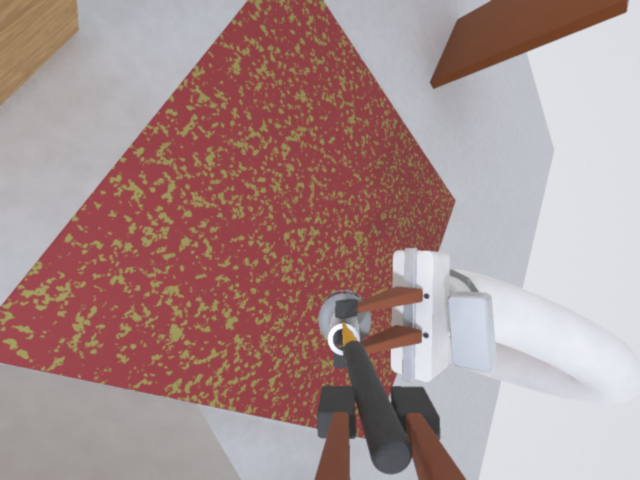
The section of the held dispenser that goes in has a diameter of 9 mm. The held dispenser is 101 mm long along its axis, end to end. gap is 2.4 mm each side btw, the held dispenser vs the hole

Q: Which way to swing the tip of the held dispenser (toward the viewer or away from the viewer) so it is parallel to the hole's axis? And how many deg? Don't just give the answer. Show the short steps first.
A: Tip at (343, 323)
50 mm back along its center line: (357, 361)
If it were straight, that would be at (342, 357)
The difference has a component of 3.3 px away from the viewer
At about 2.43 px/mm, that's 3.3 / 2.43 = 1.4 mm
Its rear end leans asin(1.4 / 50) = 2° that way, so its tip points toward the viewer
So: Away, 2 degrees
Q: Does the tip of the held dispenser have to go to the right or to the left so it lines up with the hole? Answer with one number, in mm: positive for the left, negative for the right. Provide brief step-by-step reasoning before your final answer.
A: Tip at (343, 323), hole at (343, 339)
Gap along the axis ≈ 2.1 mm
Pushed straight in, it lands at (343, 322)
Its miss has a component of 0.9 px to the left
Scale that way ≈ 1.68 px/mm
Offset = 0.9 / 1.68 = 0.5 mm
So: -0.5
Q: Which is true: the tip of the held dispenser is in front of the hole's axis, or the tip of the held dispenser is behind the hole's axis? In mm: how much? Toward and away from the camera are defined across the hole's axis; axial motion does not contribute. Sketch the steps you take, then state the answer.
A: Tip at (343, 323), hole at (343, 339)
Gap along the axis ≈ 2.1 mm
Pushed straight in, it lands at (343, 322)
Its miss has a component of 16.6 px toward the viewer
Scale that way ≈ 1.68 px/mm
Offset = 16.6 / 1.68 = 9.9 mm
So: In front, 9.9 mm
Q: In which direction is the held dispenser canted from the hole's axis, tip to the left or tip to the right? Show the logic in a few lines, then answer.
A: Tip at (343, 323)
50 mm back along its center line: (357, 361)
If it were straight, that would be at (342, 357)
The difference has a component of 15.6 px to the right
At about 2.43 px/mm, that's 15.6 / 2.43 = 6.4 mm
Its rear end leans asin(6.4 / 50) = 7° that way, so its tip points to the left
So: Left
